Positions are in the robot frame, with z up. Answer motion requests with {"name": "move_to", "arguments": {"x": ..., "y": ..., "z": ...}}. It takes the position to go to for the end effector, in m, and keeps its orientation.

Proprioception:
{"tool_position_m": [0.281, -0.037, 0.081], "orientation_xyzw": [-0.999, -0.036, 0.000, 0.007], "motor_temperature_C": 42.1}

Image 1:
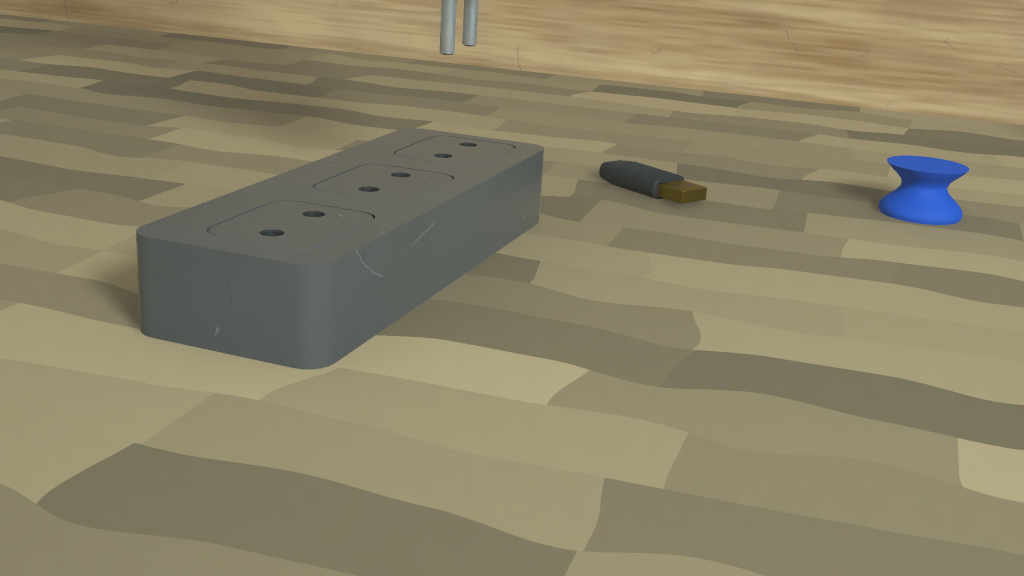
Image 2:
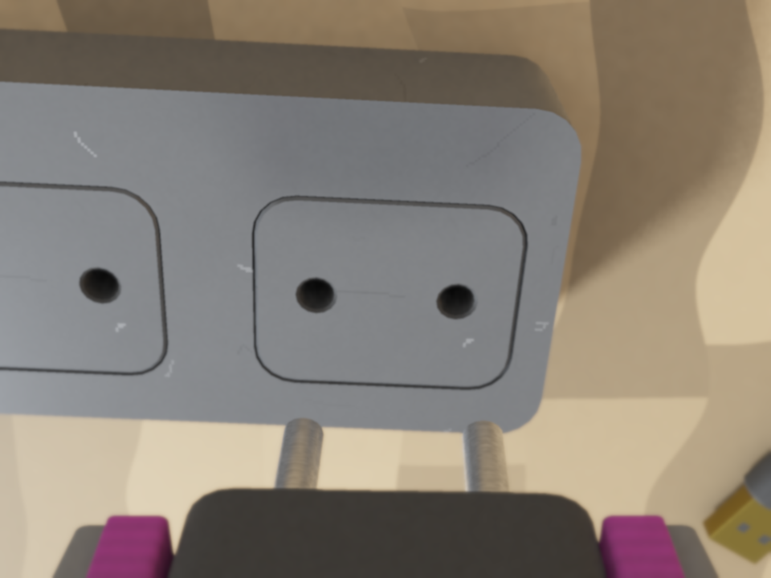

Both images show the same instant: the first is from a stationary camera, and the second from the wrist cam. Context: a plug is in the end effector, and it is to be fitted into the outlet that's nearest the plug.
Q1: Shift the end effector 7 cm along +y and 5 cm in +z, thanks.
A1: {"name": "move_to", "arguments": {"x": 0.281, "y": 0.033, "z": 0.131}}
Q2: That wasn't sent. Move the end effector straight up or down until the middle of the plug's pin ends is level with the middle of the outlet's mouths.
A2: {"name": "move_to", "arguments": {"x": 0.281, "y": -0.037, "z": 0.051}}
